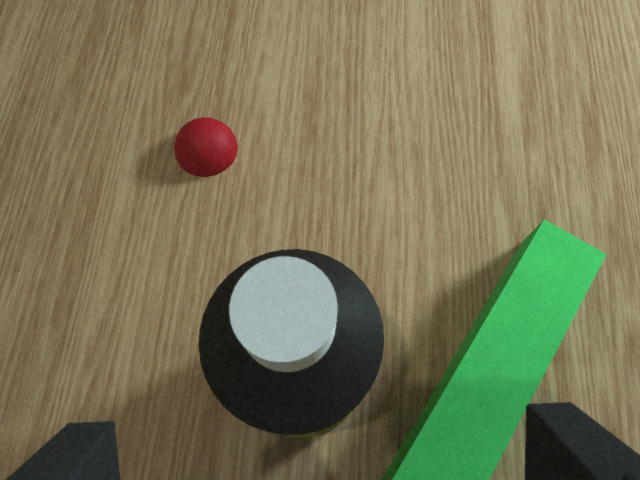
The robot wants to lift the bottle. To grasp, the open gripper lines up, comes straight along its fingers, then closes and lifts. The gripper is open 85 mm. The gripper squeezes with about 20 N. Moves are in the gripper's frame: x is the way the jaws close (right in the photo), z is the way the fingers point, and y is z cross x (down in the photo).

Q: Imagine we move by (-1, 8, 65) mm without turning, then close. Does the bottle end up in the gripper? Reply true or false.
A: true

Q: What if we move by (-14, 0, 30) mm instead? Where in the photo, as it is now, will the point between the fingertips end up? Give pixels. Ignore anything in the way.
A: (266, 398)
